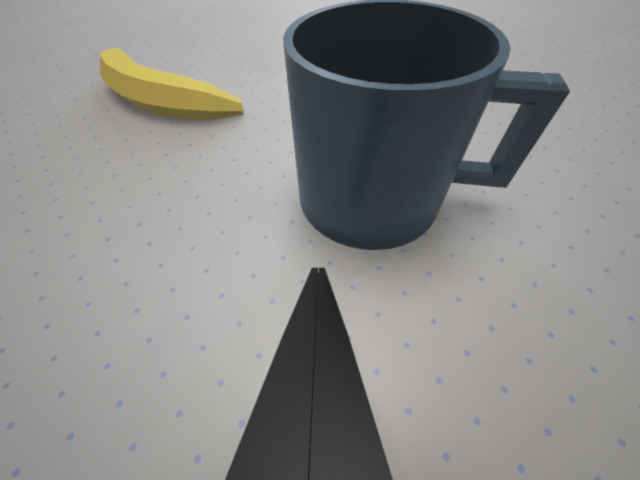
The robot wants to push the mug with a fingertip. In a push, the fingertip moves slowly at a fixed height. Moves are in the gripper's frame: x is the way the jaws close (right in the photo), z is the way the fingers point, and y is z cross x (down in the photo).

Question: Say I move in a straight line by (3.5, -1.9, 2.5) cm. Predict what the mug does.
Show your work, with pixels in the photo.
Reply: The push goes from (318, 280) to (386, 225).
In the photo, it goes mostly right.
The center of mass is at (387, 145). Projected to the push's height, it's at (379, 184).
The push's line passes below the center of mass.
Pushing right, below the center of mass, turns it counterclockwise.
Answer: It slides, and turns counterclockwise by about 10° (seen from above).

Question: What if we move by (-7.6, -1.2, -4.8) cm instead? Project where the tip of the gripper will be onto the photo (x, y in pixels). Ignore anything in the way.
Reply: (56, 309)

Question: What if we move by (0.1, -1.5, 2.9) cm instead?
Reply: (321, 232)
